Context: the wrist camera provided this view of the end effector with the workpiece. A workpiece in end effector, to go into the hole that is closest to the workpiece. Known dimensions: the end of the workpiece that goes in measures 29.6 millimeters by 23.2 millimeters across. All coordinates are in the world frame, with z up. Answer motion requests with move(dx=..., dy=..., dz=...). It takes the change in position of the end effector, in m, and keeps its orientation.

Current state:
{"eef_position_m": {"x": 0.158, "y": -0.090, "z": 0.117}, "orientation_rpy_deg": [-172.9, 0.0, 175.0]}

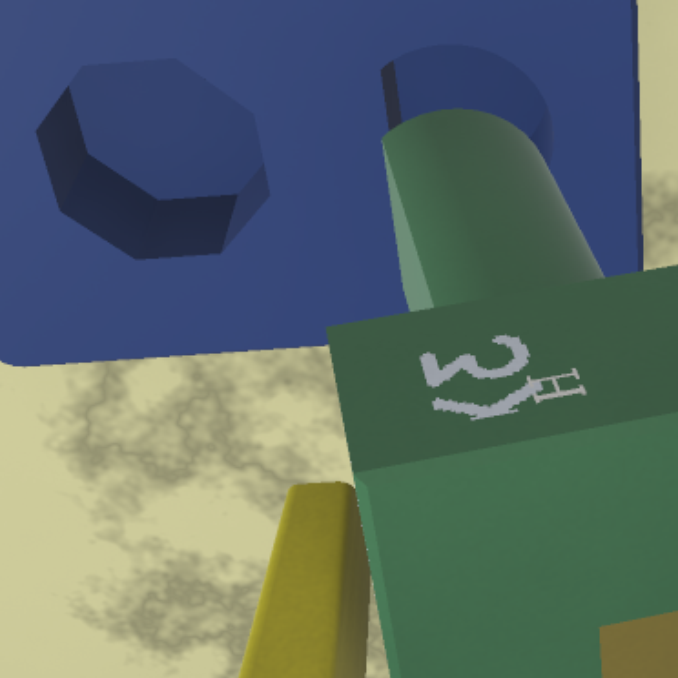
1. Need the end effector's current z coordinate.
0.117 m
